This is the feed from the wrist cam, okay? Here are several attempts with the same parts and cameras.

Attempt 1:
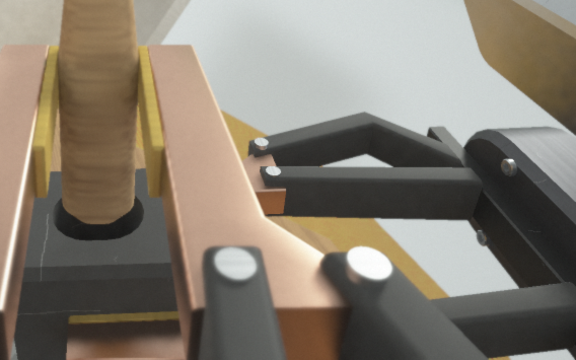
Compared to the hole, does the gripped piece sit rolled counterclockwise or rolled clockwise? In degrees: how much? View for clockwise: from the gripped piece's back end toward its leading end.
0 deg
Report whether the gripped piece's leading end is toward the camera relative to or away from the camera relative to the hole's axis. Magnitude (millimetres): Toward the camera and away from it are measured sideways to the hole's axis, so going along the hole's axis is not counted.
toward, 11.7 mm
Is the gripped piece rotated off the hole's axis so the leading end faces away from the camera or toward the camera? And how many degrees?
toward, 1 deg
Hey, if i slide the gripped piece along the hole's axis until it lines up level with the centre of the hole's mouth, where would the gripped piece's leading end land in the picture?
x=99, y=246

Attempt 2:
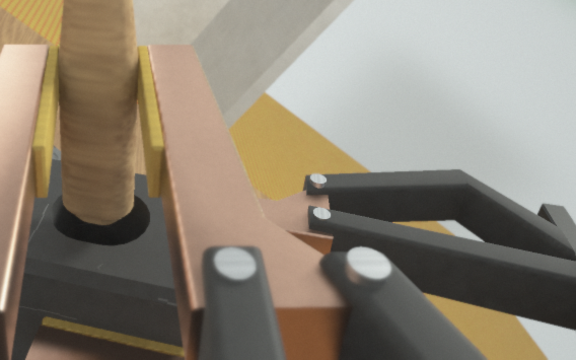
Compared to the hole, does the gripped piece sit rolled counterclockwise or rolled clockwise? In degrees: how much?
0 deg
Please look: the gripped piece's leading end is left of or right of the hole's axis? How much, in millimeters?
left, 0.6 mm
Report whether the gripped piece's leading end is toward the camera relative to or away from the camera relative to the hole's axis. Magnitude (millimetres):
toward, 1.8 mm
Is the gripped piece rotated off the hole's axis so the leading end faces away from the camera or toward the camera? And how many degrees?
0 deg
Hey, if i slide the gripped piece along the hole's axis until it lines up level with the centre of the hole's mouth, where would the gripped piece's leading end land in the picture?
x=97, y=218

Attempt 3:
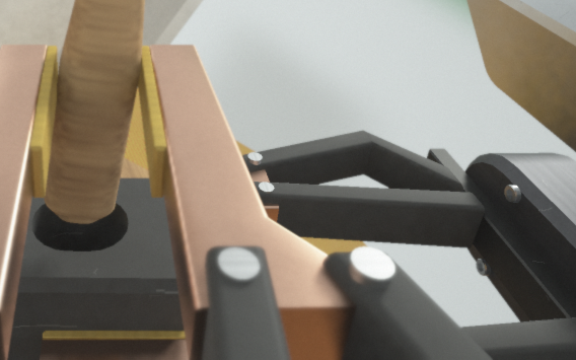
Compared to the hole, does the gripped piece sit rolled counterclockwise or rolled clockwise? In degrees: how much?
counterclockwise, 1 deg
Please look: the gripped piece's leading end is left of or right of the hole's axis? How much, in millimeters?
left, 0.5 mm
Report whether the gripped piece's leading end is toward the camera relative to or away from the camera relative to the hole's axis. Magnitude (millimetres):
toward, 4.9 mm
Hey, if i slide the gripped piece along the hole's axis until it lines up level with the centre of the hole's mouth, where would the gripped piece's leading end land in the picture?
x=78, y=236

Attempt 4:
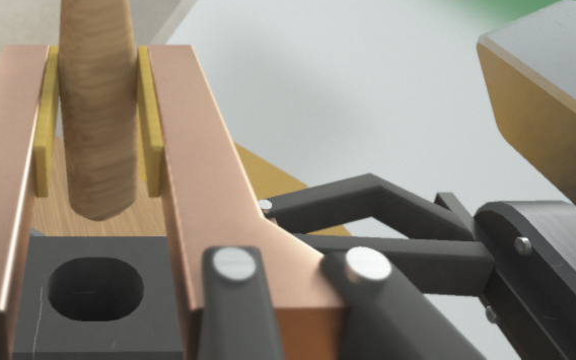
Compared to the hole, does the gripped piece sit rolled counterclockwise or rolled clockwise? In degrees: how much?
counterclockwise, 26 deg
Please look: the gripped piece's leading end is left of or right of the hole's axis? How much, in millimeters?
right, 2.1 mm
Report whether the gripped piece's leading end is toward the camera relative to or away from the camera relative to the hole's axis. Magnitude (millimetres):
away, 5.3 mm
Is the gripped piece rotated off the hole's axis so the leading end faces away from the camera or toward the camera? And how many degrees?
away, 3 deg
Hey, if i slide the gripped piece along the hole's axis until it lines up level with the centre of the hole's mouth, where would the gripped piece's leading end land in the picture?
x=103, y=270

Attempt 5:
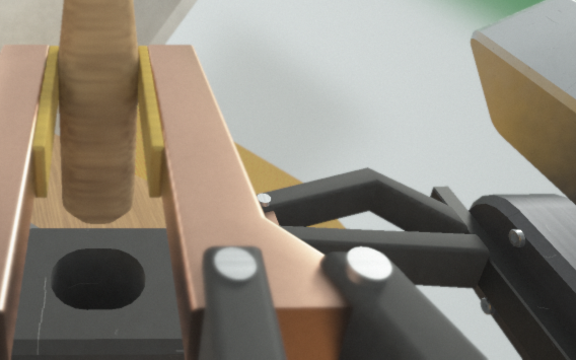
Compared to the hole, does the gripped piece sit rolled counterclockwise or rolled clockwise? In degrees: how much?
0 deg
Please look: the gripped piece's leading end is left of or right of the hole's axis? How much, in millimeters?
0.0 mm
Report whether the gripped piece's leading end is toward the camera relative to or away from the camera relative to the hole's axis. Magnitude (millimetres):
0.0 mm
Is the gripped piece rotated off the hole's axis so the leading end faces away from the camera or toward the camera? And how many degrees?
0 deg
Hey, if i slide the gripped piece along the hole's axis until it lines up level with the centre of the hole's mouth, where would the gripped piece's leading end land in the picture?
x=98, y=277
